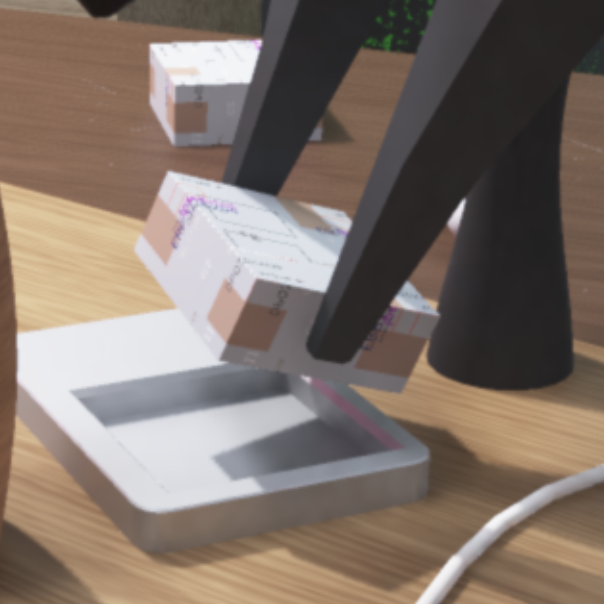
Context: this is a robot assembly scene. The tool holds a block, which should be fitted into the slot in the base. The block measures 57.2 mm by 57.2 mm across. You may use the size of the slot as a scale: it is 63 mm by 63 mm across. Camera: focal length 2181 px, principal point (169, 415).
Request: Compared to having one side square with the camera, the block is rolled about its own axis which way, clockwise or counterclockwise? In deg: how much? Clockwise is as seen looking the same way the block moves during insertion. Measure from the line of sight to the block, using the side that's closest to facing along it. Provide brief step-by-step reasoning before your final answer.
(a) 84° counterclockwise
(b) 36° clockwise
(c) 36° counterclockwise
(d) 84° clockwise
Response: Across its leading end, its midline runs from (174, 303) to (352, 338)
Square to the camera, that would run from (167, 275) to (364, 367)
So it's rolled about 36° counterclockwise
Answer: c
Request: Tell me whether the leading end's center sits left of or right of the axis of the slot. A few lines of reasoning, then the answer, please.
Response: Leading end at (265, 321), slot at (232, 418)
Gap along the axis ≈ 23.9 mm
Pushed straight in, it lands at (263, 403)
Its miss has a component of 30.4 px right
Scale that way ≈ 3.76 px/mm
Offset = 30.4 / 3.76 = 8.1 mm
Answer: Right
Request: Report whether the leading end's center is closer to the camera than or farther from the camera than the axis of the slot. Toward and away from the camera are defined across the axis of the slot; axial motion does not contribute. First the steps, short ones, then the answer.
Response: Leading end at (265, 321), slot at (232, 418)
Gap along the axis ≈ 23.9 mm
Pushed straight in, it lands at (263, 403)
Its miss has a component of 15.7 px farther from the camera
Scale that way ≈ 1.57 px/mm
Offset = 15.7 / 1.57 = 10.0 mm
Answer: Farther
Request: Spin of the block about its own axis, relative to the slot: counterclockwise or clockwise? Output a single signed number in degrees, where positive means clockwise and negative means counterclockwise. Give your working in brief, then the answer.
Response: Across its leading end, its midline runs from (174, 303) to (352, 338)
Matched to the slot, that would run from (174, 303) to (352, 338)
So it's rolled about 0°
Answer: 0
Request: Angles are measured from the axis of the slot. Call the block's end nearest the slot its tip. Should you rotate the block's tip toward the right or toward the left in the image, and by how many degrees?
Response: Toward the right, 22°
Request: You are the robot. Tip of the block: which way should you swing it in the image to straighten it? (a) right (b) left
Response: a
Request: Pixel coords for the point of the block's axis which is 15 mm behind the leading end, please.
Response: (288, 272)
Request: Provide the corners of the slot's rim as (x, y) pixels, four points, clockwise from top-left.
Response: (77, 392), (284, 356), (395, 446), (172, 488)
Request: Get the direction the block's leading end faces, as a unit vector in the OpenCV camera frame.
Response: [-0.38, 0.83, 0.40]
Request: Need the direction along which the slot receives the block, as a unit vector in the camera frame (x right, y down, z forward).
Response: [-0.01, 0.91, 0.42]
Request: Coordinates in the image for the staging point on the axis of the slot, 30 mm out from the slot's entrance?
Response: (235, 313)
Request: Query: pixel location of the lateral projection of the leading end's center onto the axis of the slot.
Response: (234, 335)
